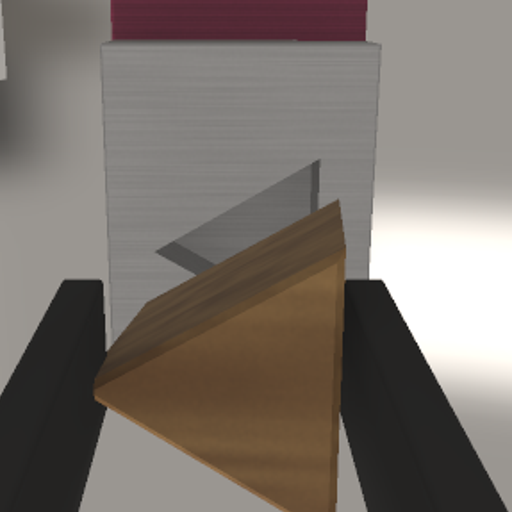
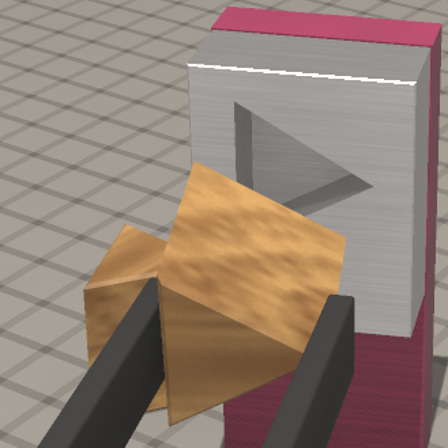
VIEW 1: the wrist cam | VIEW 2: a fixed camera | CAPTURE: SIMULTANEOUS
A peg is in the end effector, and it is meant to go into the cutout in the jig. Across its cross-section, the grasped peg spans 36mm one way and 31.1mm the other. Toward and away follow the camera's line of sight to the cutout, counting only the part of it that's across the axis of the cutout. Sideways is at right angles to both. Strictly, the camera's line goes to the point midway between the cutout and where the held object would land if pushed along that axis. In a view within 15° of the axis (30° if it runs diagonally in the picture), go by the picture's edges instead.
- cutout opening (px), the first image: (262, 252)
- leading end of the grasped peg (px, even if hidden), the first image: (271, 305)
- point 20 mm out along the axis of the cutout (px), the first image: (267, 283)
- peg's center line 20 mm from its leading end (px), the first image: (263, 340)
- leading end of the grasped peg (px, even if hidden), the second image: (248, 232)
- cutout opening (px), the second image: (281, 178)
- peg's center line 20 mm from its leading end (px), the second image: (235, 286)
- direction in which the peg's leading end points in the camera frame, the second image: [-0.01, -0.47, 0.88]
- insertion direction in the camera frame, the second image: [0.10, -0.39, 0.91]
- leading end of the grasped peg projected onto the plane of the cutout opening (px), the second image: (280, 174)
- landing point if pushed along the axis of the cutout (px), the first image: (263, 257)
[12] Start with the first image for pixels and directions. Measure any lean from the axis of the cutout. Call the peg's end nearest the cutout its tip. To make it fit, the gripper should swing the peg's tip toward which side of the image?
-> Left
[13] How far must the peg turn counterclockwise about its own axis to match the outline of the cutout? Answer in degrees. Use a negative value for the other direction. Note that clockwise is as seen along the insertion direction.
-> 0
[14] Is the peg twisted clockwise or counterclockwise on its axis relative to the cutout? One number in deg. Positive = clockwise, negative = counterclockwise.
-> 0
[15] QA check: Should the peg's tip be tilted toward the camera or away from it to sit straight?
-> The tip should be tilted 6° toward the camera.
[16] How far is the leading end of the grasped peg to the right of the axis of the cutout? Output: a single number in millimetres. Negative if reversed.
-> 0.1
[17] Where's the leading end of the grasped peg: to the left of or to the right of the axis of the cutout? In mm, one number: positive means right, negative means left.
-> 0.1
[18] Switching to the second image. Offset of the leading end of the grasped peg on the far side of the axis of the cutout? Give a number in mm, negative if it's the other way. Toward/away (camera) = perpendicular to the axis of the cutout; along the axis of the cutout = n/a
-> -0.9
